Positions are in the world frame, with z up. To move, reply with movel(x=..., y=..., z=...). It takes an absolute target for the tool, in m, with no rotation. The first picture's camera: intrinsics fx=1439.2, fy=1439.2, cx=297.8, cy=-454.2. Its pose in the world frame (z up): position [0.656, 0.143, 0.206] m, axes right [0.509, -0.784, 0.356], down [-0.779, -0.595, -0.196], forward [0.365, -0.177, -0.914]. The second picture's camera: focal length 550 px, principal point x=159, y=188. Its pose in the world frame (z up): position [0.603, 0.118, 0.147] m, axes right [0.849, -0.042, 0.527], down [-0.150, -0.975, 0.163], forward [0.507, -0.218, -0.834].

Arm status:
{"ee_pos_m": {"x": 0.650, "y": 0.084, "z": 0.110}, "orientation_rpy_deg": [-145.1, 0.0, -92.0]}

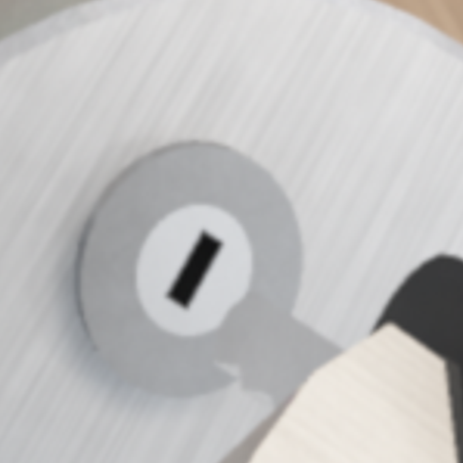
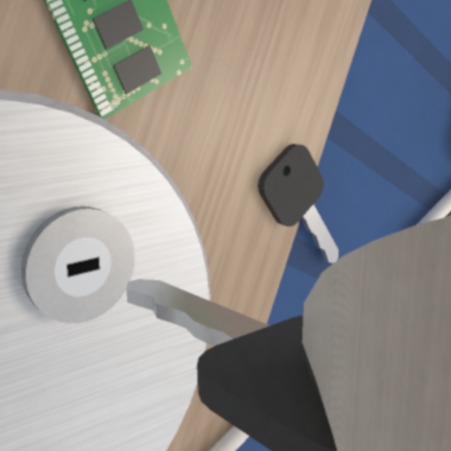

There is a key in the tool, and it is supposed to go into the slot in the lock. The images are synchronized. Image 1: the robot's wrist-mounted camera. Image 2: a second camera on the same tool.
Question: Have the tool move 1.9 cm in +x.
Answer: movel(x=0.669, y=0.084, z=0.110)

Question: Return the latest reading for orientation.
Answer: [-145.1, 0.0, -92.0]
